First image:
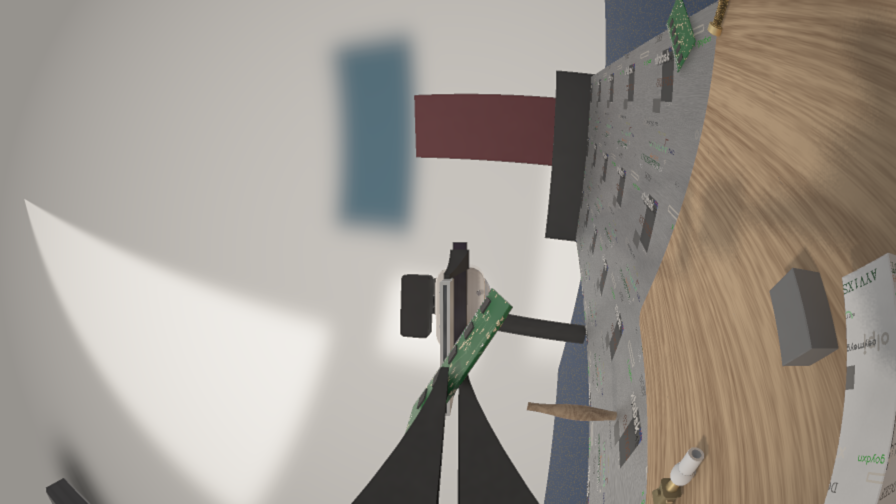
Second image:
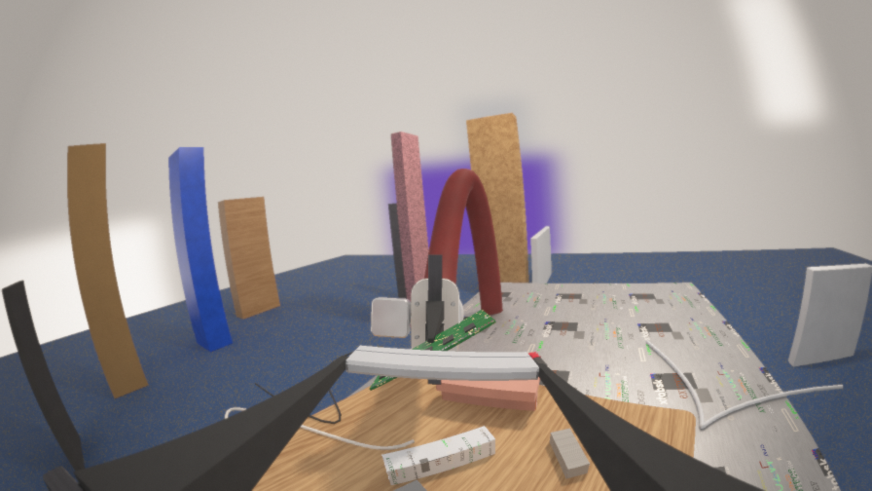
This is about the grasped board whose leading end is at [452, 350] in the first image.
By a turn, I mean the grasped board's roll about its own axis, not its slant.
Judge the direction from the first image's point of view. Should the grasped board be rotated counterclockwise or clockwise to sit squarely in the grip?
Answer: Counterclockwise
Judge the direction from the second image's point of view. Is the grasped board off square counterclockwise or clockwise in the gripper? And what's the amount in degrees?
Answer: 30° counterclockwise
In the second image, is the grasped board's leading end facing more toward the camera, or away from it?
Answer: Toward
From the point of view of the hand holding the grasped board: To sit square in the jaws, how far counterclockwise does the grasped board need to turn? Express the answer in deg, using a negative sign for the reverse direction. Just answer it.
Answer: +30
